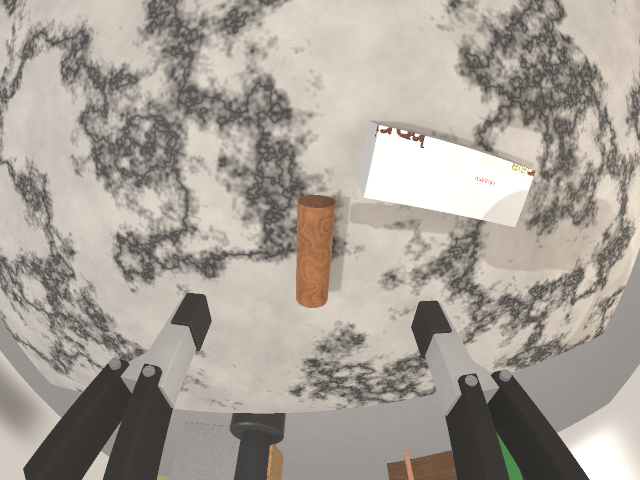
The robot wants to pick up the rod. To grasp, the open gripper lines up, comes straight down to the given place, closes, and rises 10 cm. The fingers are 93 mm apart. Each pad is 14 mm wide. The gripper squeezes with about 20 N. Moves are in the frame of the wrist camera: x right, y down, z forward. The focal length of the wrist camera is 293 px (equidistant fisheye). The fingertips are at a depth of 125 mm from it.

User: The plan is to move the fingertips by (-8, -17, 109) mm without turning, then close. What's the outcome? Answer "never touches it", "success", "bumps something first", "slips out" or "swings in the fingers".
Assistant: slips out

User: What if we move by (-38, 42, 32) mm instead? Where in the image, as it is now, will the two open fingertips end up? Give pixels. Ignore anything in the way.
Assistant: (177, 357) and (328, 371)

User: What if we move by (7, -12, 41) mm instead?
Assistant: (246, 273) and (405, 277)
